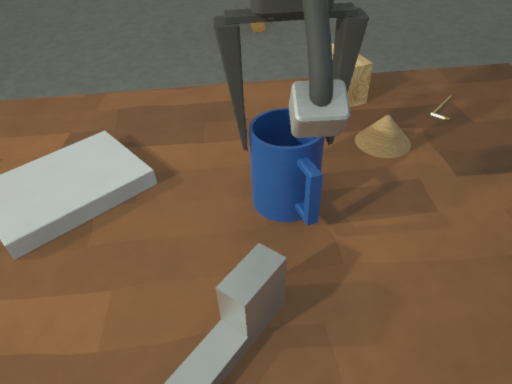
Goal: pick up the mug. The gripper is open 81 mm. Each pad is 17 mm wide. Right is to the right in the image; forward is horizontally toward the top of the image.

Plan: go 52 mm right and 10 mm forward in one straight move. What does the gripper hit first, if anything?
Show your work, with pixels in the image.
Path of the gripper's tip: (287, 143) to (337, 136)
Height above the table: 75 mm to 75 mm
After 3 mm, a finger hits the mug at (250, 148).
Answer: The mug
